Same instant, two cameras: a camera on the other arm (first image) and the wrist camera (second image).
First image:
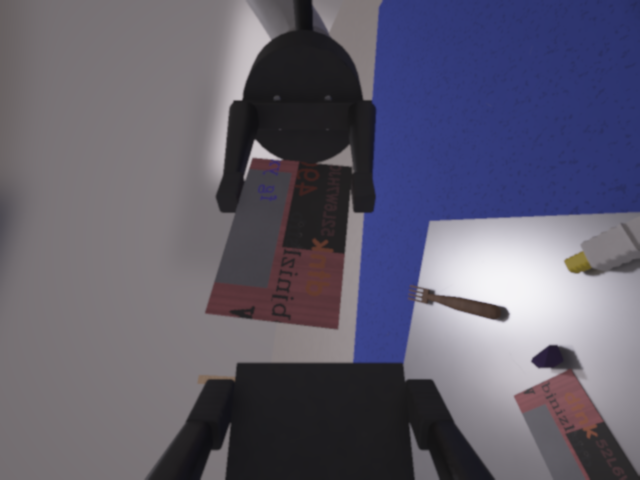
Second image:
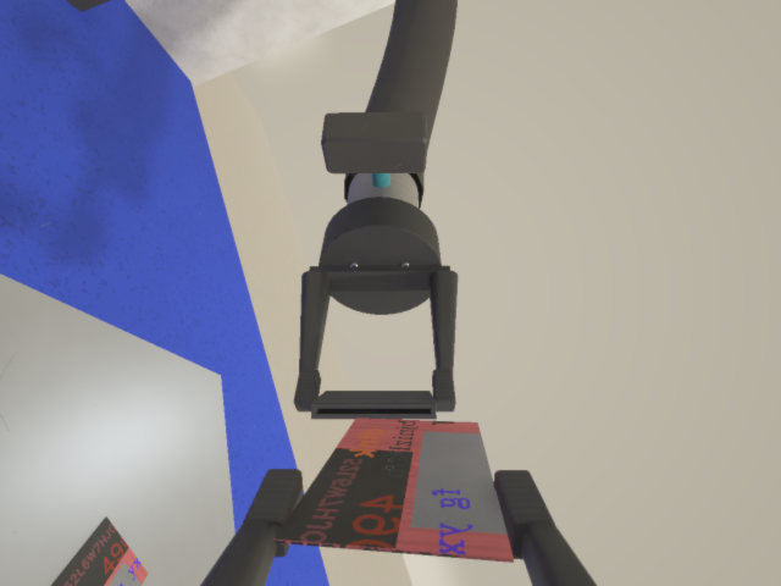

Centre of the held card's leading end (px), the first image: x=270, y=321
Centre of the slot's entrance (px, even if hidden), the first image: x=320, y=362
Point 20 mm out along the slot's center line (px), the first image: x=320, y=309
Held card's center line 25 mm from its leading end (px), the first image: x=281, y=265
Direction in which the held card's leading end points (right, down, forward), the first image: [-0.12, 0.86, -0.50]
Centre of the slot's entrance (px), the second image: x=373, y=411
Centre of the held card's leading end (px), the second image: x=415, y=420
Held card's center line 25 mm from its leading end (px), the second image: x=411, y=443
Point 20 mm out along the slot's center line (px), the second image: x=370, y=420
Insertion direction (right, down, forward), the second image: [0.02, 0.10, 1.00]
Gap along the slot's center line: 15.4 mm
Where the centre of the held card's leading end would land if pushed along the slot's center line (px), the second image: x=414, y=413
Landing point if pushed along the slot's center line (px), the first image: x=268, y=362
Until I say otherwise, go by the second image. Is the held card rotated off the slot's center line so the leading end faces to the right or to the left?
Right
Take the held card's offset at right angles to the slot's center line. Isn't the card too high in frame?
No
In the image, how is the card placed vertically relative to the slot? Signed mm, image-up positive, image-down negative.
-1.0 mm
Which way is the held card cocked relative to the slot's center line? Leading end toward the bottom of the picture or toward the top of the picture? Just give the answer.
Up
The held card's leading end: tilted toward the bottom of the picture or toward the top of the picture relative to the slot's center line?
Up
